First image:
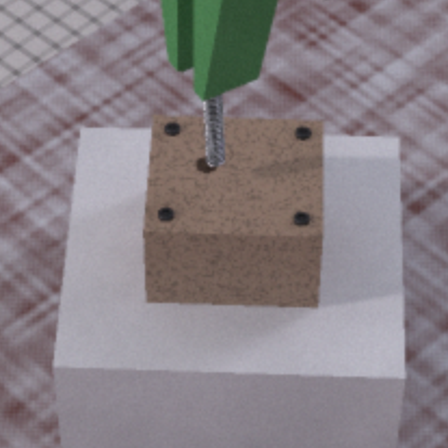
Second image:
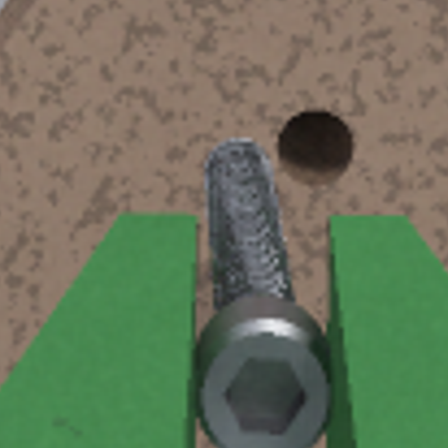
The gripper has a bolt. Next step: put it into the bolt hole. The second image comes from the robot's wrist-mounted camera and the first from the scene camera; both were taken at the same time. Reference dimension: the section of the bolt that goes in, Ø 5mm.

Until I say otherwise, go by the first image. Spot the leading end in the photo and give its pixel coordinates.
(215,160)

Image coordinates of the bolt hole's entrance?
(206,164)

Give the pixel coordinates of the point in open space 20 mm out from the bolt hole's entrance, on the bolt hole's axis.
(206,108)

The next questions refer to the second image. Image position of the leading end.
(238,169)

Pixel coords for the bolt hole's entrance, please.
(315,148)

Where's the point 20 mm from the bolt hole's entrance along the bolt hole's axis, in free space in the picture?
(330,250)

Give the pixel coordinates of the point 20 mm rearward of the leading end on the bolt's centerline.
(250,271)

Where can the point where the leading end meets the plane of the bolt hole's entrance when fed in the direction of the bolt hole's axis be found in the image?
(237,136)

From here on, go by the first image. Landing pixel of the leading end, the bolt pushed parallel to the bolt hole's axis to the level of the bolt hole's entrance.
(215,180)

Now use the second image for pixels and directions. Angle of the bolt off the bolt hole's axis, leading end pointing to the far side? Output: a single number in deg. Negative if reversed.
2

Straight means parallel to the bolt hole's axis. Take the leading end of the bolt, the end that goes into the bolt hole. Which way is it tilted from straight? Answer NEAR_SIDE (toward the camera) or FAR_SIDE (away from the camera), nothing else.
FAR_SIDE

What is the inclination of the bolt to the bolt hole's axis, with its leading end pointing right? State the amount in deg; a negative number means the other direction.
-2

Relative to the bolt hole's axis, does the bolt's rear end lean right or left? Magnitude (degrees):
2° right

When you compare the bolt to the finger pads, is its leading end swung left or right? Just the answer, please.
left

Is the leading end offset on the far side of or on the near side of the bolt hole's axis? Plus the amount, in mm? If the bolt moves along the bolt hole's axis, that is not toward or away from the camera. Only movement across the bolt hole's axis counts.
1 mm to the near side

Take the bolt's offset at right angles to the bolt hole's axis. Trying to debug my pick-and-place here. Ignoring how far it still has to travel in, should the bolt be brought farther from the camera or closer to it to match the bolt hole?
Farther
